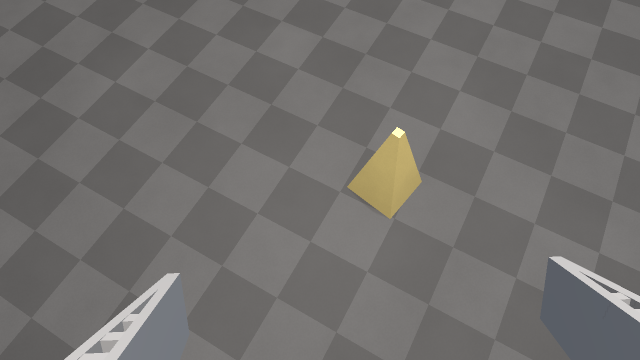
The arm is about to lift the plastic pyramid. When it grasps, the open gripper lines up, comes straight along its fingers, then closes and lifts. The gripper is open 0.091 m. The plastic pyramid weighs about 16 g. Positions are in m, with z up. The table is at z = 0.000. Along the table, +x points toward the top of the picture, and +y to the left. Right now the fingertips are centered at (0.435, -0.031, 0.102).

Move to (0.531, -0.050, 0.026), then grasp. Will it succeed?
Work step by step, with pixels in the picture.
Open fingertips: (292, 144) and (466, 137)
Their height above the table: 0.026 m
Way in: clear.
The fingers overlap it by 0.028 m from their tips.
Width at the pads: 0.023 m
Once gripped, the pads press on it about 25° from head-on.
Weight: about 16 g
Center of mass: (387, 171)
The pads can hold that.
Answer: Yes
